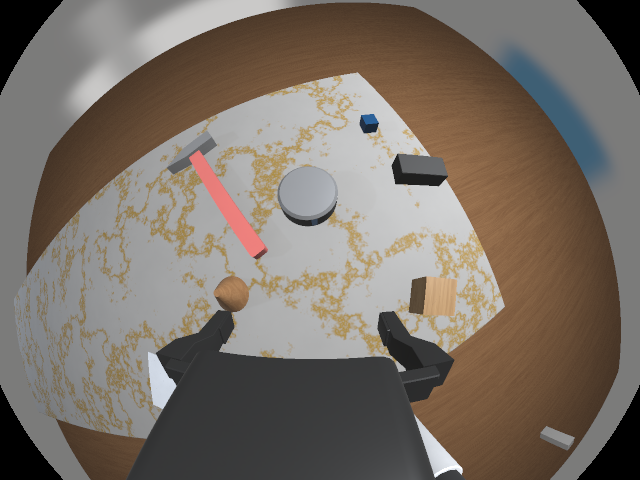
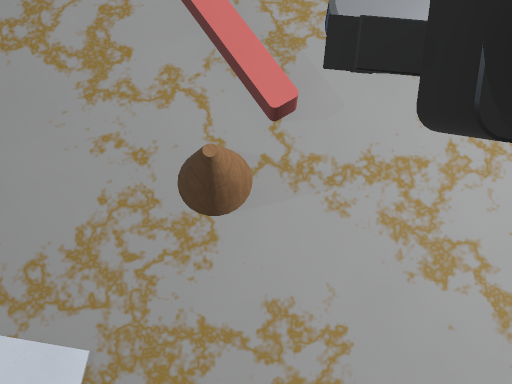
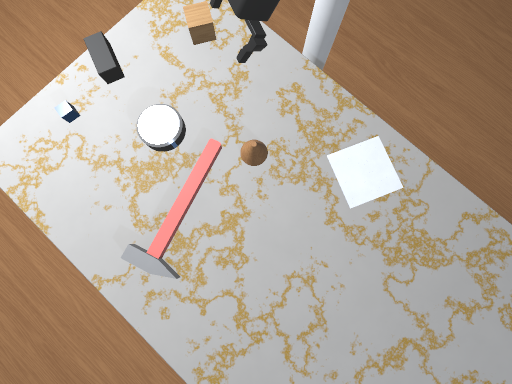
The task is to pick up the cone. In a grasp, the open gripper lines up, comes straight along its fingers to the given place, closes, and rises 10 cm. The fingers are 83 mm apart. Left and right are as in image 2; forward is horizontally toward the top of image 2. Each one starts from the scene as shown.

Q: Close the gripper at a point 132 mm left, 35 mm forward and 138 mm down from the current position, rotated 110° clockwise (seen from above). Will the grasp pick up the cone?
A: No

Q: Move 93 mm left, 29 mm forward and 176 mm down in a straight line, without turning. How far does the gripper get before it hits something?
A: About 147 mm

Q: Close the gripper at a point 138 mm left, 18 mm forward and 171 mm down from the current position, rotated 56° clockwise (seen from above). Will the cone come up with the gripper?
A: No

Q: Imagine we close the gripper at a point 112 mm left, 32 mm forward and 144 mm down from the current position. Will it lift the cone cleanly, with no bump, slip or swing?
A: Yes
